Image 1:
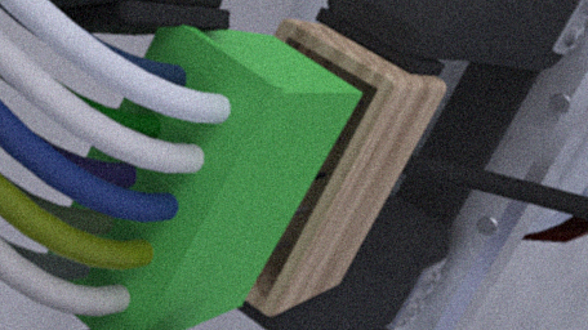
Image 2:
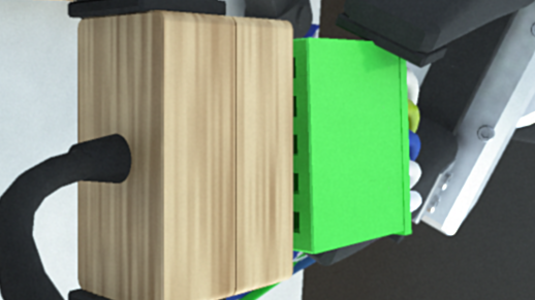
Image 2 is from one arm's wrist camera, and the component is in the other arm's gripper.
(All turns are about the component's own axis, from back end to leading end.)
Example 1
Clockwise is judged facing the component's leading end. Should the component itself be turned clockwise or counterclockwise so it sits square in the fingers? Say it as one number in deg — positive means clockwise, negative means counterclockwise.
+31
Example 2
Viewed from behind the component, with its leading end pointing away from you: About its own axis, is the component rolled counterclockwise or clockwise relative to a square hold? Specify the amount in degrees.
clockwise, 31°
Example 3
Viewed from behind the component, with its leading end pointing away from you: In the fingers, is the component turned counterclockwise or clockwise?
clockwise
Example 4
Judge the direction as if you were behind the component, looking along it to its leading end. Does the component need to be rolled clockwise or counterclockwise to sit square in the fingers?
counterclockwise
